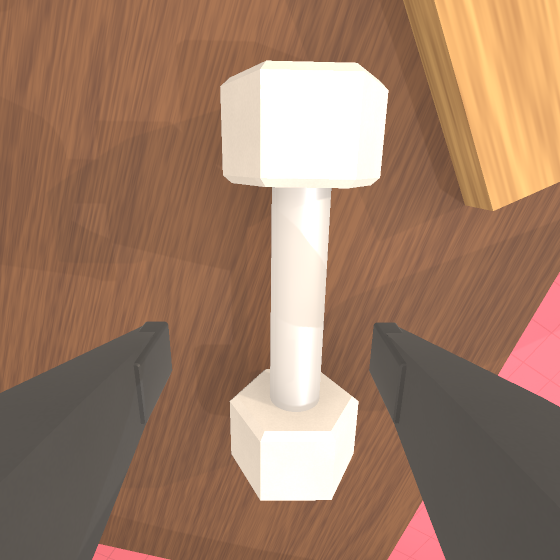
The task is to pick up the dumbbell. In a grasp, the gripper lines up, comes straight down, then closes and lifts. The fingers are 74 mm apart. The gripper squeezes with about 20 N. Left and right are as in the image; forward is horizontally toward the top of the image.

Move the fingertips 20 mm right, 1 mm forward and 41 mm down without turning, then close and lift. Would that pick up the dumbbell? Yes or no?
Yes
